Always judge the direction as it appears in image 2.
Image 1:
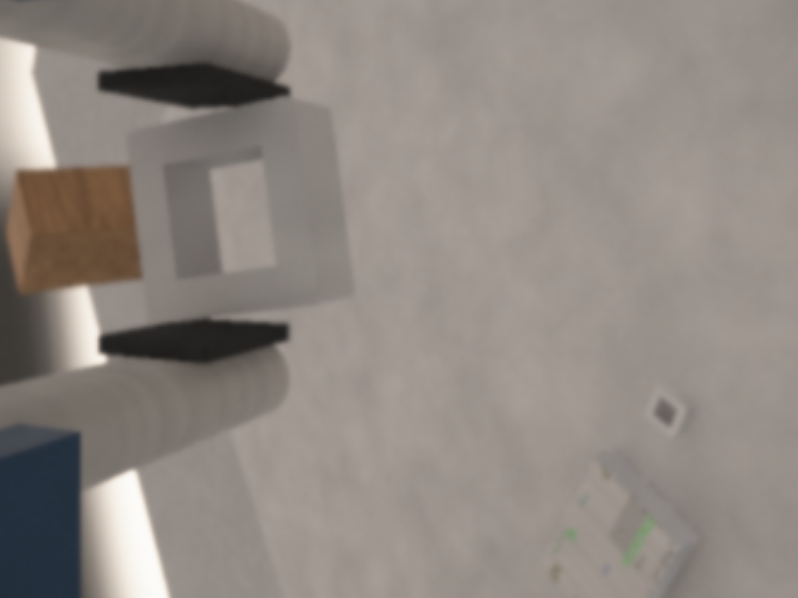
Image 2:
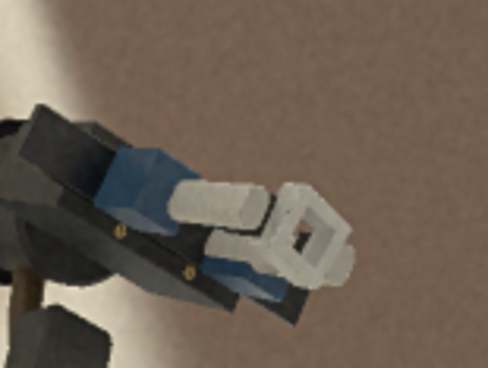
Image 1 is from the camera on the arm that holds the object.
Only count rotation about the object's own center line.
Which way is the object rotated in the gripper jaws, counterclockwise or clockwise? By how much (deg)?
Clockwise, 8.5 degrees
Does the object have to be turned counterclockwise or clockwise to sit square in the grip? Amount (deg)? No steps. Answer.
Counterclockwise, 8.5 degrees
